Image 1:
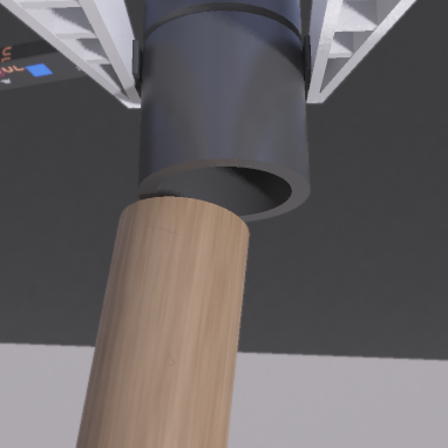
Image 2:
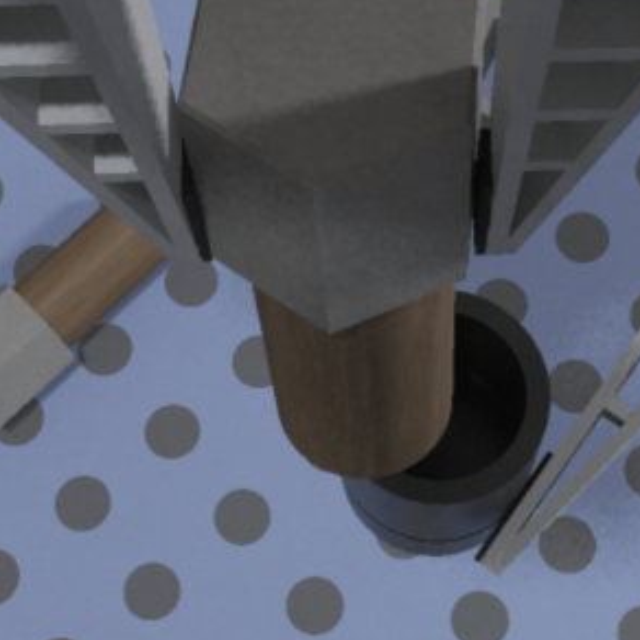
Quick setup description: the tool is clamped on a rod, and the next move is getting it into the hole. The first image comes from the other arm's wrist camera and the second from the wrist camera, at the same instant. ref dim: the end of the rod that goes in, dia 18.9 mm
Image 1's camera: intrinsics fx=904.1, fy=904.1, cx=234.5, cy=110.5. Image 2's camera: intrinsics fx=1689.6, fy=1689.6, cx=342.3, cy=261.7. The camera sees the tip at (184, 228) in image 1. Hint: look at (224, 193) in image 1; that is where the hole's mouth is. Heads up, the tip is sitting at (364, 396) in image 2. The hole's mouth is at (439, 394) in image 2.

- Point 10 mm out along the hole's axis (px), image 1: (224, 261)
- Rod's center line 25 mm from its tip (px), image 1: (159, 401)
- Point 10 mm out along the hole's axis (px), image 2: (441, 370)
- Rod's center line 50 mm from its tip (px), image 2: (342, 145)
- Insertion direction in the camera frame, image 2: [0.03, 0.32, 0.95]
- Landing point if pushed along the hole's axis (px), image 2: (364, 403)
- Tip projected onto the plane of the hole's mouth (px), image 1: (184, 208)
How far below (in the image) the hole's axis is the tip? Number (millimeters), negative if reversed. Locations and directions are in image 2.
1
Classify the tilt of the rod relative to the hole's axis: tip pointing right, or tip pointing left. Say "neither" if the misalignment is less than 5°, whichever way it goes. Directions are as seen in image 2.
neither
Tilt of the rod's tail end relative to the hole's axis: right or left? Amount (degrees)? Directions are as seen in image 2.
Left, 1°
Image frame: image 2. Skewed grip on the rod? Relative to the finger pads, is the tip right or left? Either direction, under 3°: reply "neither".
neither
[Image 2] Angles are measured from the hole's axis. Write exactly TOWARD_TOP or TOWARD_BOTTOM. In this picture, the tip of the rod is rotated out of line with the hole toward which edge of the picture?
TOWARD_BOTTOM
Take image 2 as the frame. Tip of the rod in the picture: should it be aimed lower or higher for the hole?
higher
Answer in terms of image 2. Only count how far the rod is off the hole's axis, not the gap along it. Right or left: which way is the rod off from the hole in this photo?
It's off to the left.
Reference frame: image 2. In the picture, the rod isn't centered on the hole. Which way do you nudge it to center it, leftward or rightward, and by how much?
Rightward, 8 mm
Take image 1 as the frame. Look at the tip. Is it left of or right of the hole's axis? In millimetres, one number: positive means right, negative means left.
-6
